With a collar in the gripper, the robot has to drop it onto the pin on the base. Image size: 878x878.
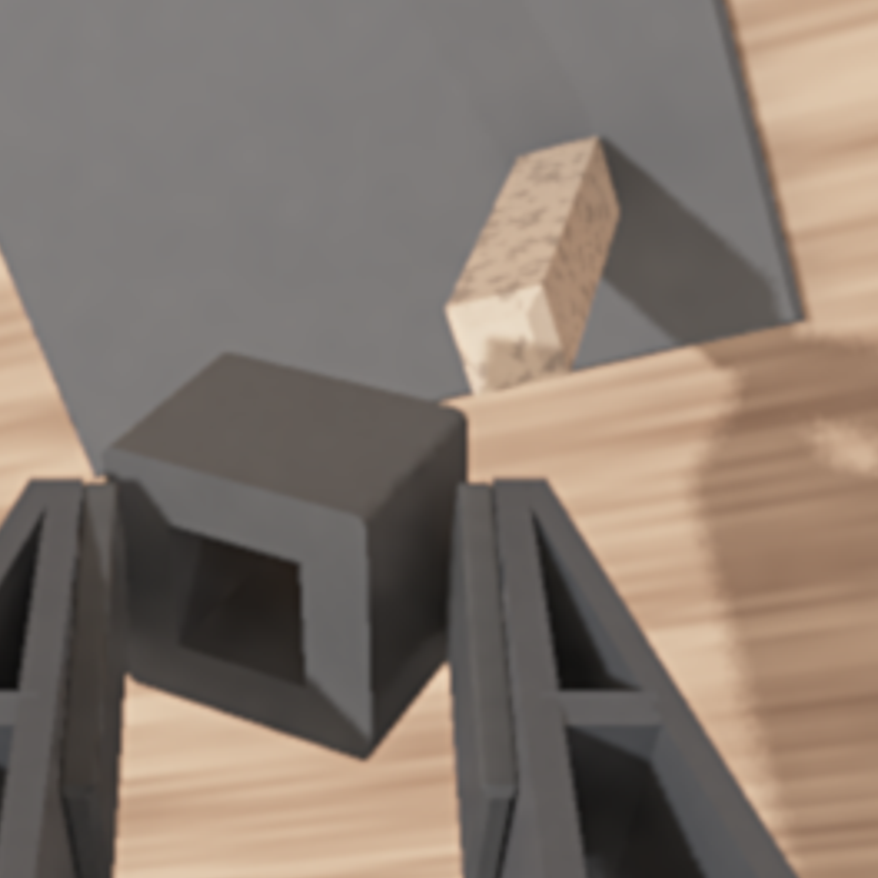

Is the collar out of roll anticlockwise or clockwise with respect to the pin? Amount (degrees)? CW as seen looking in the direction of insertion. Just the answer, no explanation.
19 degrees clockwise
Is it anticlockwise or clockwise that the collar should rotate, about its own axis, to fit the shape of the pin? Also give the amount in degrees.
19 degrees anticlockwise
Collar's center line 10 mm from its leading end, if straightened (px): (298, 591)
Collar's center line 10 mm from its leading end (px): (246, 596)
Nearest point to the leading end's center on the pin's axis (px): (431, 539)
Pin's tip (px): (505, 349)
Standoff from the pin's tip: 25.4 mm
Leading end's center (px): (345, 495)
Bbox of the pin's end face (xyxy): [466, 314, 543, 383]
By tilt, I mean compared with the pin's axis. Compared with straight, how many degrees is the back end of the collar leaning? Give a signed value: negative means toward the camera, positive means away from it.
+10°
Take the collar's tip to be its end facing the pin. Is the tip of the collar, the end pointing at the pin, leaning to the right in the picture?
Yes
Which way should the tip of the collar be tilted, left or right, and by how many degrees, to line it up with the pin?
Left, 13 degrees
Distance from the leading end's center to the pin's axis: 5.0 mm
